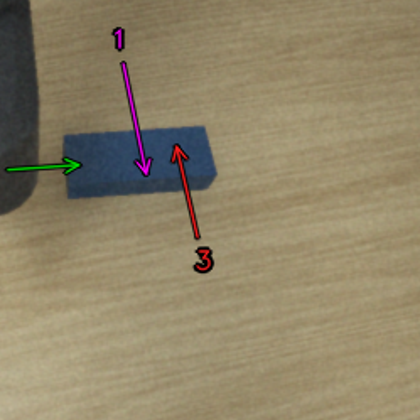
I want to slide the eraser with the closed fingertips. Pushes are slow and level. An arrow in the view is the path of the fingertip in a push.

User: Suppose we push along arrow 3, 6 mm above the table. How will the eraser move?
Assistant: It slides, and turns counterclockwise by about 45° (seen from above).
